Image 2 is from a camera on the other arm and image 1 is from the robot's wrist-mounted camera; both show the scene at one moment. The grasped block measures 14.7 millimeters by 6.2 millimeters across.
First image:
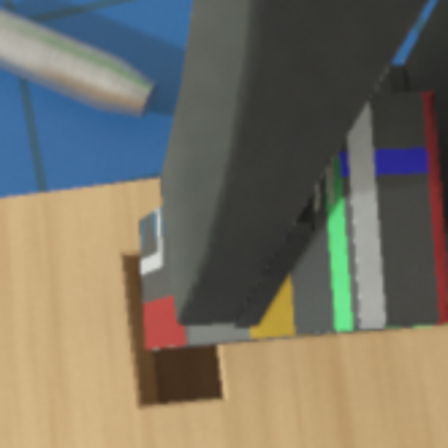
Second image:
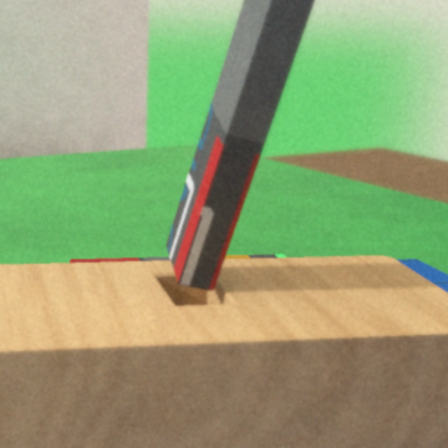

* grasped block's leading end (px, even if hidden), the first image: [168, 283]
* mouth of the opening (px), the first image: [173, 324]
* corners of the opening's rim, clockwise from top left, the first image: [124, 254], [205, 245], [224, 397], [140, 405]
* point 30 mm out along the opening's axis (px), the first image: [153, 262]
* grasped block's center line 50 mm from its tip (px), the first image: [279, 246]
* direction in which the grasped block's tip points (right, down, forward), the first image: [-0.02, 0.10, 1.00]
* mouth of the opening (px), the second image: [193, 288]
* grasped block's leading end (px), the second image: [188, 269]
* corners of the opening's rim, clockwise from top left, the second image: [155, 274], [208, 272], [234, 303], [177, 305]
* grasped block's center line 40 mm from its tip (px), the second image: [265, 36]
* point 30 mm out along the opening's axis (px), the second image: [200, 103]
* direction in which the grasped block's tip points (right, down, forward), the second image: [-0.28, 0.85, 0.45]
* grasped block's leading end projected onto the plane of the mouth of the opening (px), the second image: [187, 280]
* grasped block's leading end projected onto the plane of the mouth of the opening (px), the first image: [169, 287]
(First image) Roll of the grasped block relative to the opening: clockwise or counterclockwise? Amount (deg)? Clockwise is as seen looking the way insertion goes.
clockwise, 2 degrees
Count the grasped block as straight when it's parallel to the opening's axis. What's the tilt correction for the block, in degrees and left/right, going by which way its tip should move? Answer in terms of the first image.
13° right
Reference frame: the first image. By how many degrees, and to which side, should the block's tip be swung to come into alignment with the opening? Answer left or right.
13 degrees, right
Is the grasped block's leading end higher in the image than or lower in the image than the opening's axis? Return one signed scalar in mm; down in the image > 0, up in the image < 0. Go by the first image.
-4.4
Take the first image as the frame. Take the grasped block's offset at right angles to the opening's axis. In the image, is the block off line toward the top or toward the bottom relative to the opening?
Toward the top
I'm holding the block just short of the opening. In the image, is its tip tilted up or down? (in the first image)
Up
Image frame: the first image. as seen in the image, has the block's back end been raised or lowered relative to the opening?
it's been lowered.
